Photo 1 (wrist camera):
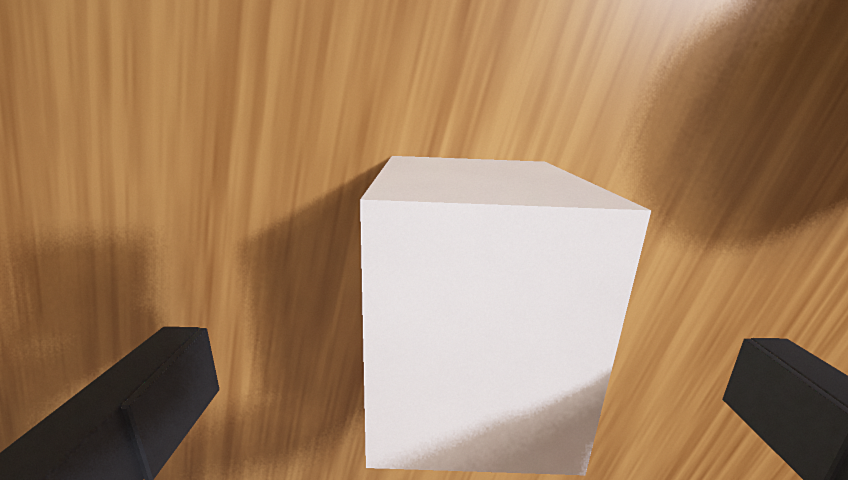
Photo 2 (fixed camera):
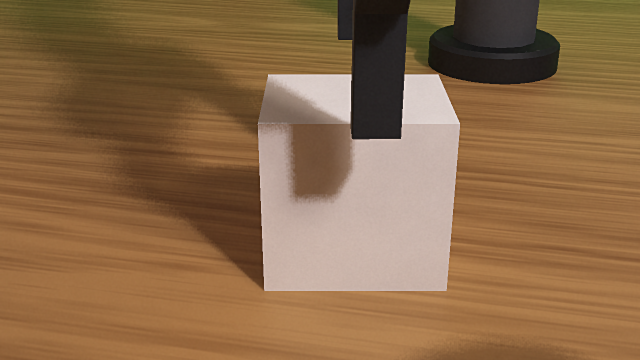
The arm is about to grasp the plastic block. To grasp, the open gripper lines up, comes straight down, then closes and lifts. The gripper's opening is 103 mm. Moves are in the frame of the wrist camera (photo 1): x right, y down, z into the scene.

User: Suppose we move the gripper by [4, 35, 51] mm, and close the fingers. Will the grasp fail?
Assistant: Yes
